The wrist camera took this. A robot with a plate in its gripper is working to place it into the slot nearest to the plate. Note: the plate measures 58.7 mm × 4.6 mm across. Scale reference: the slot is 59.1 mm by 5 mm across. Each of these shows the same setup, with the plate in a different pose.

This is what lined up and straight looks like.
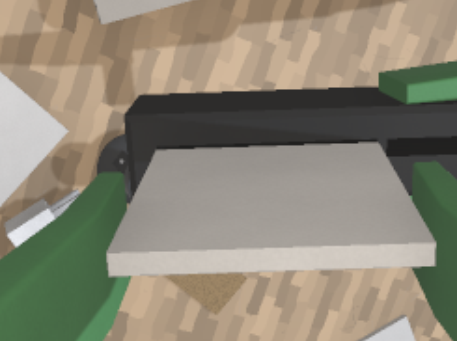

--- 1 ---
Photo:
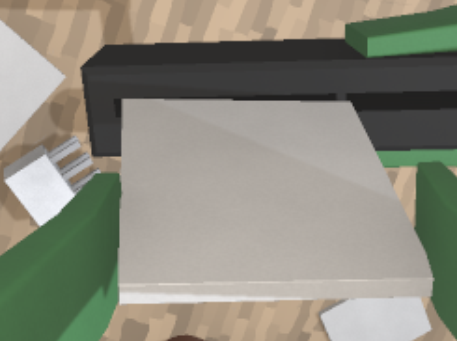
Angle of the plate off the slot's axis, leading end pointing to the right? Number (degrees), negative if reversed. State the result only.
-13
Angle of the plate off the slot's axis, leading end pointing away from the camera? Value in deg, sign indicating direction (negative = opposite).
-8
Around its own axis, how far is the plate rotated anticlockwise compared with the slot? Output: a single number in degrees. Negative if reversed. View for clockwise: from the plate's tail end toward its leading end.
-6
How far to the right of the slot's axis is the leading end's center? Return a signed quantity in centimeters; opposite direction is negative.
0.36
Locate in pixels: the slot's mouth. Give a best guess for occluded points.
(224, 105)
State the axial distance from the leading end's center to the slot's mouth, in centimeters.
0.68 cm

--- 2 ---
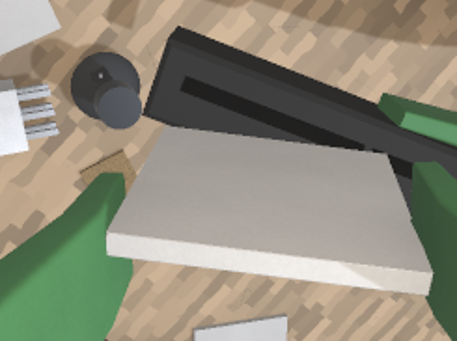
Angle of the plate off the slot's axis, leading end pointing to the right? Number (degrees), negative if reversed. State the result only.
2
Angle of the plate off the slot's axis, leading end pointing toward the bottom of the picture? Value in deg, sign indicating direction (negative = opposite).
-1
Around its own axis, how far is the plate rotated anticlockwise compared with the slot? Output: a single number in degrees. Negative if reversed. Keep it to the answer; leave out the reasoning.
14
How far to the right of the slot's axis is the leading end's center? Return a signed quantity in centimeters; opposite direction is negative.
0.01
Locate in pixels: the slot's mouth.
(273, 118)
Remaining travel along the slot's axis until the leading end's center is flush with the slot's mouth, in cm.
Can't tell exactly when looking along the axis: about 2.40 to 4.90 cm. A look from the side would settle it.

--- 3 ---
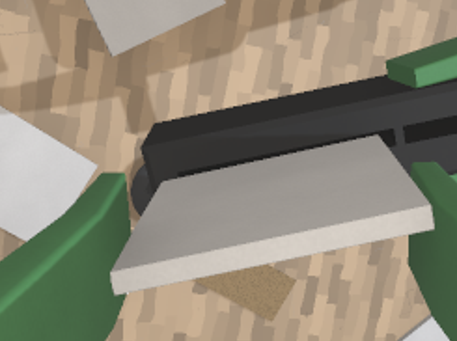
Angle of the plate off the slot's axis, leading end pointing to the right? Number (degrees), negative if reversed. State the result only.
1
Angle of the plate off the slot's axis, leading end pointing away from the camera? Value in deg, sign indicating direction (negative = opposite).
4
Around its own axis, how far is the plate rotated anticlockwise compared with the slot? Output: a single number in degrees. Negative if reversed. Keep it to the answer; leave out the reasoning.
1
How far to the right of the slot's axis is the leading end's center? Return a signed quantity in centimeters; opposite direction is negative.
-0.43
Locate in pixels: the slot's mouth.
(286, 159)
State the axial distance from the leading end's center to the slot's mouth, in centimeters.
0.22 cm

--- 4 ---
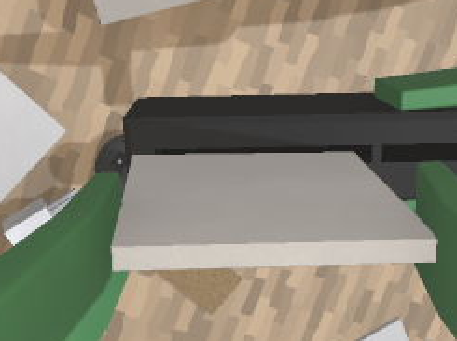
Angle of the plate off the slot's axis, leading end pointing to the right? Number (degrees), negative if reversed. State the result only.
-6
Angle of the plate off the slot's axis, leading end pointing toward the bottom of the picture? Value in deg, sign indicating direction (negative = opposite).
2
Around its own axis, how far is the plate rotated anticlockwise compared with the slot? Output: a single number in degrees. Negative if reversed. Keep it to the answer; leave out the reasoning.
-2
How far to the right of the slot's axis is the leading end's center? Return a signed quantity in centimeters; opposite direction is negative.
-0.51
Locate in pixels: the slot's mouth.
(263, 156)
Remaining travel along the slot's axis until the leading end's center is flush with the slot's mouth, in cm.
Can't tell exactly when looking along the axis: about 0.00 to 1.80 cm. A look from the side would settle it.

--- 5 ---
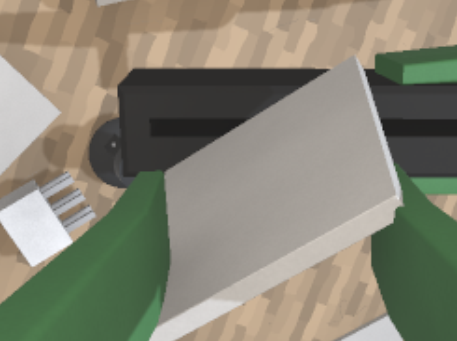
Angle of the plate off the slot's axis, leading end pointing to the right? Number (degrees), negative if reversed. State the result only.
0
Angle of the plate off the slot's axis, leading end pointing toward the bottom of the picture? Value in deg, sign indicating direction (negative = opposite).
-11
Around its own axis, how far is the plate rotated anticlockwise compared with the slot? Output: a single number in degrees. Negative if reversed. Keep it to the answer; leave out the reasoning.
34
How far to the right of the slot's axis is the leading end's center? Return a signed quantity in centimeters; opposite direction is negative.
0.01
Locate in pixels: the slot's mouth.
(260, 127)
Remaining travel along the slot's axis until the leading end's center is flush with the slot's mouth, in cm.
Can't tell exactly when looking along the axis: about 0.00 to 1.70 cm. A look from the side would settle it.

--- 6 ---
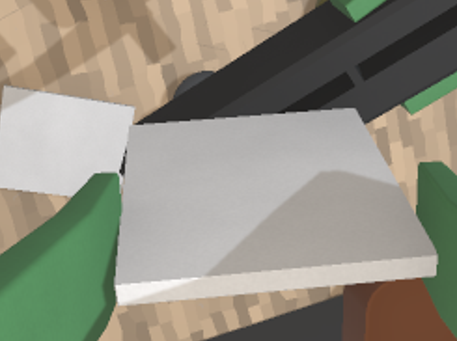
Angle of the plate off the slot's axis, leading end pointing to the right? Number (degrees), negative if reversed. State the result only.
-5
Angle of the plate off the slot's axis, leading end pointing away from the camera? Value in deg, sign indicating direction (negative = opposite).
3
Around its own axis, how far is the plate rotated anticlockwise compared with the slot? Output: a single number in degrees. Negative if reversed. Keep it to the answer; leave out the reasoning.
-31
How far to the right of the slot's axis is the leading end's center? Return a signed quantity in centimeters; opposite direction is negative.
-0.31
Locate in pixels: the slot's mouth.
(254, 136)
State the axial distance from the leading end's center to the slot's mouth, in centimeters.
0.31 cm
